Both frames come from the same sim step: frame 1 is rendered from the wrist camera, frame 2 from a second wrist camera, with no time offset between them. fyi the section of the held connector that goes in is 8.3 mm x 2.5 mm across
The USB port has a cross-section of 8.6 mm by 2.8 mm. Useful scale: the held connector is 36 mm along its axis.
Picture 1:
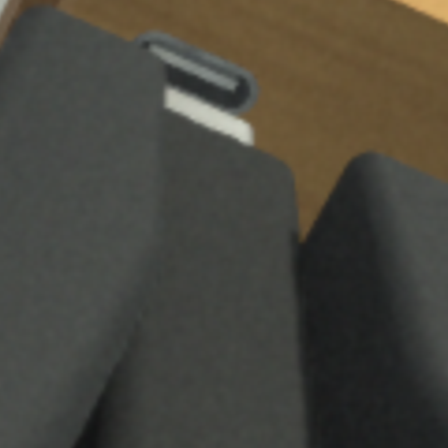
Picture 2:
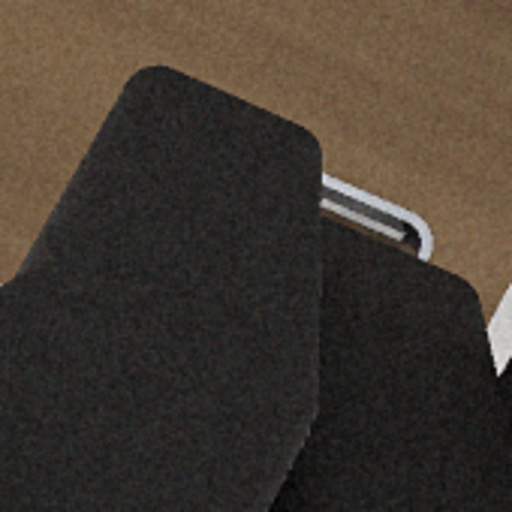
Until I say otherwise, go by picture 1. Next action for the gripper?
Move the held connector 0.9 mm towards the camera. Then guide it straight in.
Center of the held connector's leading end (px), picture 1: (196, 116)
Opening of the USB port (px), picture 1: (192, 73)
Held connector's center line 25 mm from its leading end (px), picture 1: (192, 380)
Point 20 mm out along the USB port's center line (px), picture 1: (189, 250)
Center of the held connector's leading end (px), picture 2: (345, 239)
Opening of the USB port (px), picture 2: (346, 221)
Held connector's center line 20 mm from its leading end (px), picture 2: (364, 455)
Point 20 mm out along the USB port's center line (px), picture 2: (365, 421)
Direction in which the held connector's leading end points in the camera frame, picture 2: [0.00, -0.19, 0.98]
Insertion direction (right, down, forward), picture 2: [0.00, -0.19, 0.98]
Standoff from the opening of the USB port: 4.1 mm
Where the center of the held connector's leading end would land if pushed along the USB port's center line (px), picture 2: (342, 206)
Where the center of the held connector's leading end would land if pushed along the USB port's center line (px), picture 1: (196, 85)
